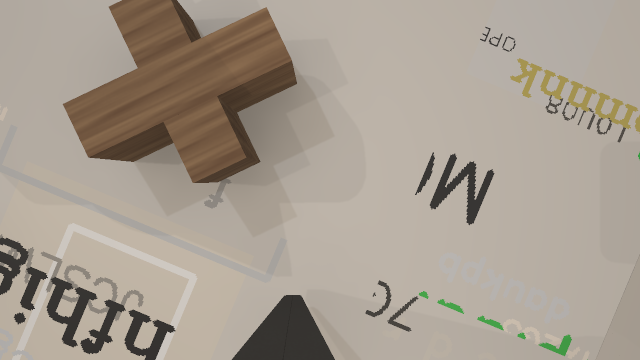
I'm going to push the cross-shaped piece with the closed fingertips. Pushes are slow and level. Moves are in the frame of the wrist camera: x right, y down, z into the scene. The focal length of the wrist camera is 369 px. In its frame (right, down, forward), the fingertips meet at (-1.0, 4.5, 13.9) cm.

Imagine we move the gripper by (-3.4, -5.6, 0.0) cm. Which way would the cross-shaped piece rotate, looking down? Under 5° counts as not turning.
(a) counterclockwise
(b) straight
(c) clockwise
c

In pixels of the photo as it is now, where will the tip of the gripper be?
(201, 150)

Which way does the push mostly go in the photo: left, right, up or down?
up
